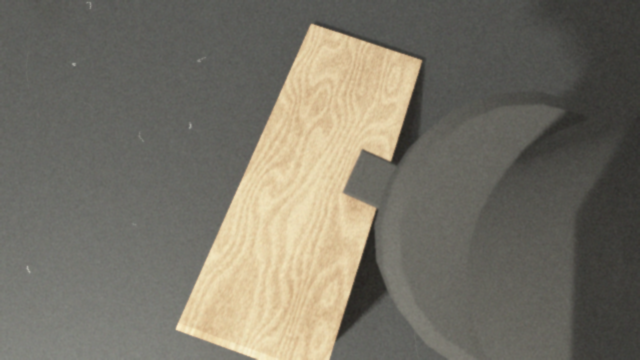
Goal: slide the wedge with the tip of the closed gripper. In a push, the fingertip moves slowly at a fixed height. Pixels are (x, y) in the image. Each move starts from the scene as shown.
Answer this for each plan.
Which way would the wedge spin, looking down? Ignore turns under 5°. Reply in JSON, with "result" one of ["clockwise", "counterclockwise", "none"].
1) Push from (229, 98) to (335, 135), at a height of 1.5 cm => {"result": "clockwise"}
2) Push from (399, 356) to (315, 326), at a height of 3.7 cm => {"result": "clockwise"}
